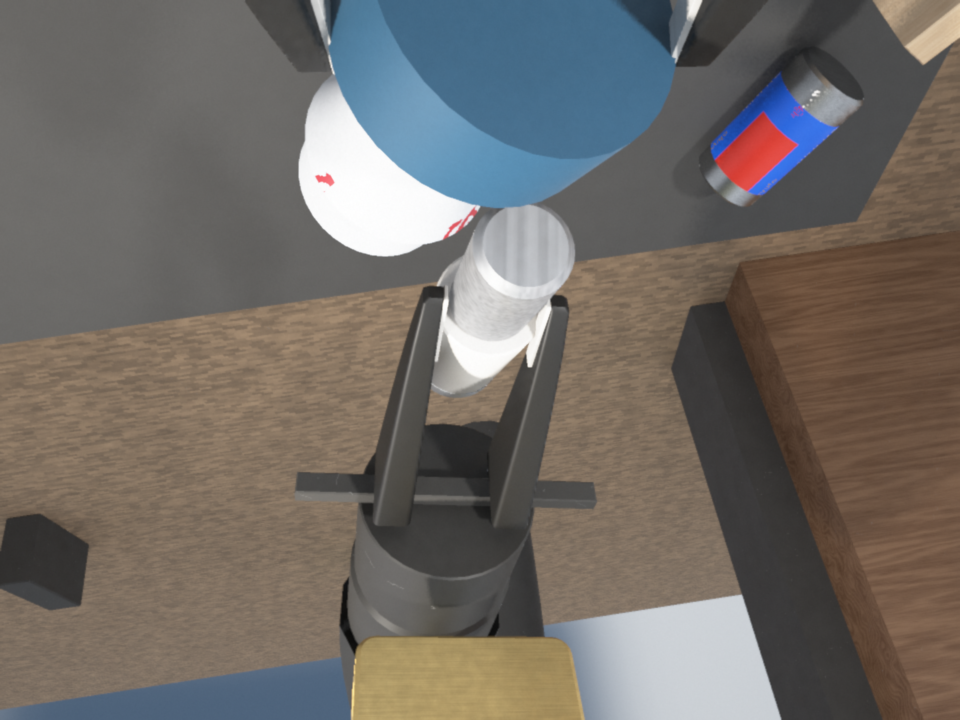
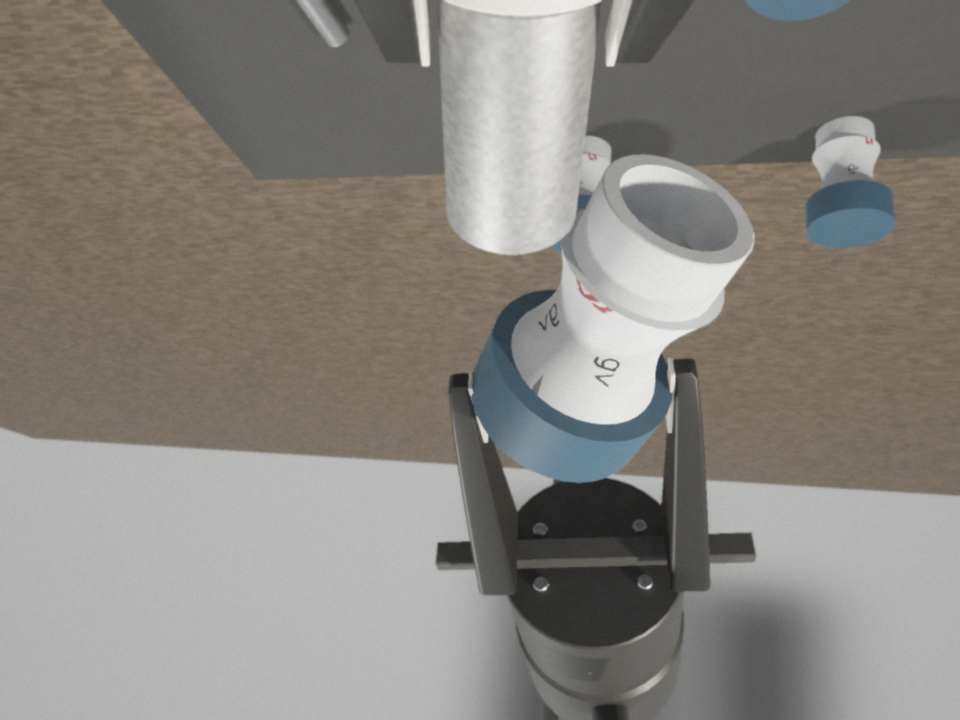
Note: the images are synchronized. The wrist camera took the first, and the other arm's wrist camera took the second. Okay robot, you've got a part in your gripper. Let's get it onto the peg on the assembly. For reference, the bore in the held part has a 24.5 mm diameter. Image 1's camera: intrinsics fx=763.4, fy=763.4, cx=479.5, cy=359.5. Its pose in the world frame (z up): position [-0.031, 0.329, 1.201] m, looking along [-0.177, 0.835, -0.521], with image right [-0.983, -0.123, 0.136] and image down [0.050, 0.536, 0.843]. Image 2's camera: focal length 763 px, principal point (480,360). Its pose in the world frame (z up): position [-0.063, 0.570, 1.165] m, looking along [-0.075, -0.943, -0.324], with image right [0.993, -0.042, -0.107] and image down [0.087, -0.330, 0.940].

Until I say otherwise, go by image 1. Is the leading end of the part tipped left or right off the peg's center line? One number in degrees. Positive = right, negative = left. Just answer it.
-16
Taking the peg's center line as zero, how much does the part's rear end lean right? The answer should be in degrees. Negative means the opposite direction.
16
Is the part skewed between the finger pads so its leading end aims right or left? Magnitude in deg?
Left, 26°
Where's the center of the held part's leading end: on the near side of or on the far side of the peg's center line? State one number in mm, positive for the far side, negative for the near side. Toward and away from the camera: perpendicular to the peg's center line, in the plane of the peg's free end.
0
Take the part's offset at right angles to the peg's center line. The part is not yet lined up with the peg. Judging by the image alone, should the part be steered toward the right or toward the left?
Toward the right
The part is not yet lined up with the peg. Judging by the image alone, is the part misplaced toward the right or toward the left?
Toward the left
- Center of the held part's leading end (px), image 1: (375,181)
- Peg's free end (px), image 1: (526,245)
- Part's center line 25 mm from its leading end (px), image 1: (421,127)
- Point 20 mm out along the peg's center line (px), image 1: (549,207)
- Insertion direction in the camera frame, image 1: [-0.16, 0.21, 0.96]
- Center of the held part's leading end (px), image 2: (679,206)
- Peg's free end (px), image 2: (510,218)
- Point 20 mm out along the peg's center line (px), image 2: (507,297)
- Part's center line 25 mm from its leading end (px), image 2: (623,295)
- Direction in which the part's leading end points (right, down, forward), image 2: [0.28, -0.62, -0.73]
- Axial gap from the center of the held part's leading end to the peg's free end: 5 mm
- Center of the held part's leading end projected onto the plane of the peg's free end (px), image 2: (684,186)
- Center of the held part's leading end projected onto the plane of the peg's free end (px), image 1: (375,191)
